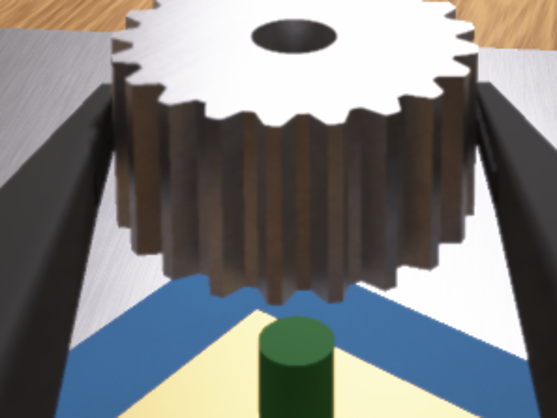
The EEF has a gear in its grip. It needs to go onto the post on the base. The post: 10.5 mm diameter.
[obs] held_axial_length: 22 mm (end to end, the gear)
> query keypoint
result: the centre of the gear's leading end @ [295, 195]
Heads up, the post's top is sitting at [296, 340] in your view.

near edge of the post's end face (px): [296, 365]
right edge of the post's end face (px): [335, 339]
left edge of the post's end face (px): [257, 340]
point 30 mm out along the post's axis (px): [295, 135]
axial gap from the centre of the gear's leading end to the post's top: 21.9 mm
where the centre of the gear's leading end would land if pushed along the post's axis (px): [295, 344]
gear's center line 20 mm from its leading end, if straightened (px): [294, 54]
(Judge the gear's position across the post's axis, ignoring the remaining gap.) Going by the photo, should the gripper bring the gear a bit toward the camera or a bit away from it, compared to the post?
A bit away from the camera, 0.8 mm.
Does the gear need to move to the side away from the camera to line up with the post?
Yes
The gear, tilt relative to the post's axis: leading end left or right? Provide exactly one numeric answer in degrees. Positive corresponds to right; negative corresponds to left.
0
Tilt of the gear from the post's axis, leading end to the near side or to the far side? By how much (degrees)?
0 degrees
